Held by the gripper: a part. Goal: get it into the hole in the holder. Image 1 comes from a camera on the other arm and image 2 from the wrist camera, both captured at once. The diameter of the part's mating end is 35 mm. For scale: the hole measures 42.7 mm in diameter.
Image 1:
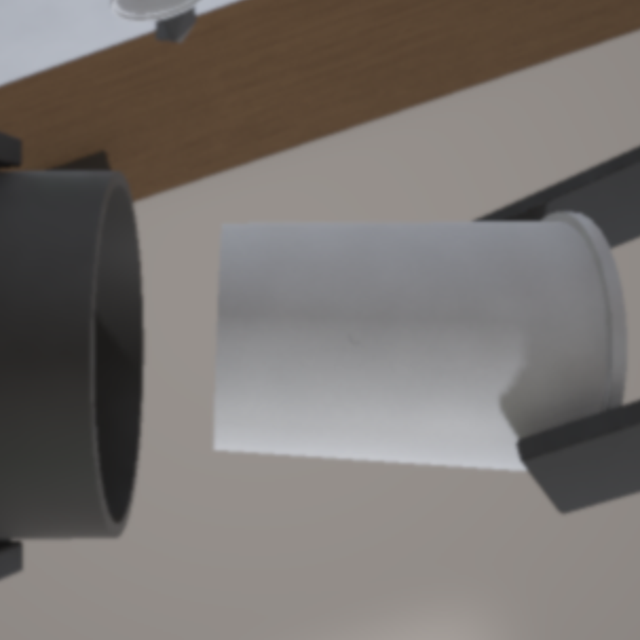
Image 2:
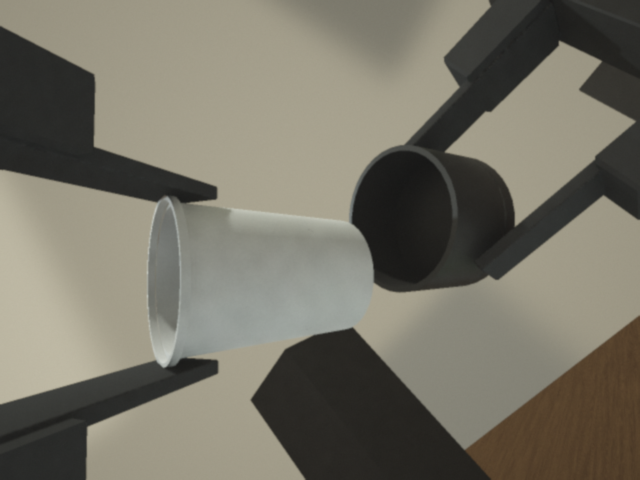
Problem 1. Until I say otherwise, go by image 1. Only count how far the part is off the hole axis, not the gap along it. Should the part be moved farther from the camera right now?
No
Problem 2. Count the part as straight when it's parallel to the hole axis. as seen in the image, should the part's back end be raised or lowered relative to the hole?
it should be raised.
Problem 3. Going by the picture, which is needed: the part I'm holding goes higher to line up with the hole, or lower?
lower
